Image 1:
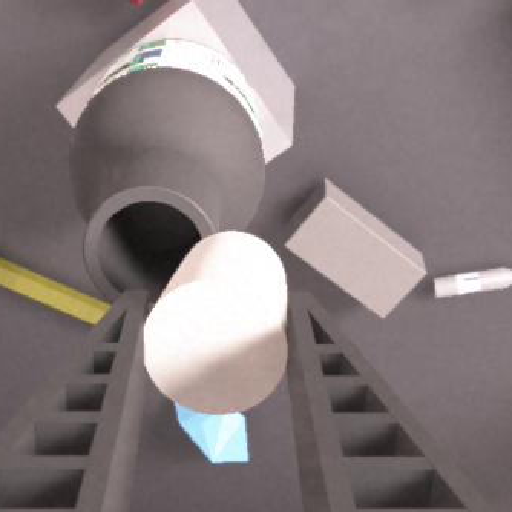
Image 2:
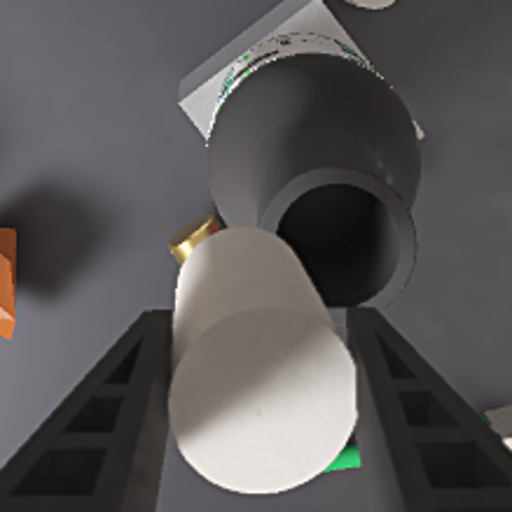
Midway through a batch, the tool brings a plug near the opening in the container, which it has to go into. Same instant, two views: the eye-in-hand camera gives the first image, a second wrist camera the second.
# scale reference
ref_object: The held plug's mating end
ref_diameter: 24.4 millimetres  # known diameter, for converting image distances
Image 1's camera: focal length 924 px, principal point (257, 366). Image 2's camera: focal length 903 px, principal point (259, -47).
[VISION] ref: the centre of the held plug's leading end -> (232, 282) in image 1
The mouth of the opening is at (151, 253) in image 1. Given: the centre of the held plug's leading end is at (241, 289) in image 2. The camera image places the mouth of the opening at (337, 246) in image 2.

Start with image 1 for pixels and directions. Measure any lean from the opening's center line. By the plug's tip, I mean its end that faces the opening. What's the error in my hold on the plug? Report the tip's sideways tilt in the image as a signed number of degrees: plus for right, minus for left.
6°

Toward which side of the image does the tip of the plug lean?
Right

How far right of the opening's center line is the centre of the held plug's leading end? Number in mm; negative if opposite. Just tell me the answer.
18.4

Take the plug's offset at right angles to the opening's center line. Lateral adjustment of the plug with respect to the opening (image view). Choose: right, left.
Left

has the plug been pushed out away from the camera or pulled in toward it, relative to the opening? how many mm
pulled in toward the camera, 2.3 mm

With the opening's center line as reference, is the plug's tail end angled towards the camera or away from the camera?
Towards
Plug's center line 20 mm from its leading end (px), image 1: (223, 317)
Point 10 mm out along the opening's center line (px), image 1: (148, 269)
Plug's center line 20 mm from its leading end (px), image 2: (252, 344)
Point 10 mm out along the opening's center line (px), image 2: (342, 263)
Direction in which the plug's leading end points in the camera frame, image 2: [-0.11, -0.05, 0.99]
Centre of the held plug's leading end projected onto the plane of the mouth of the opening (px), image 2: (242, 251)
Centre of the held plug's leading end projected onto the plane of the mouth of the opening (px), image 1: (231, 250)

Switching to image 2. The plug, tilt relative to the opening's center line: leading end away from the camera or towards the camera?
Towards

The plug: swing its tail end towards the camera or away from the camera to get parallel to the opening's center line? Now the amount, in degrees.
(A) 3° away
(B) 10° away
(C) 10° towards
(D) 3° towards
D

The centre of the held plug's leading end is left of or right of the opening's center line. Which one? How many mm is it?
18.5 mm left
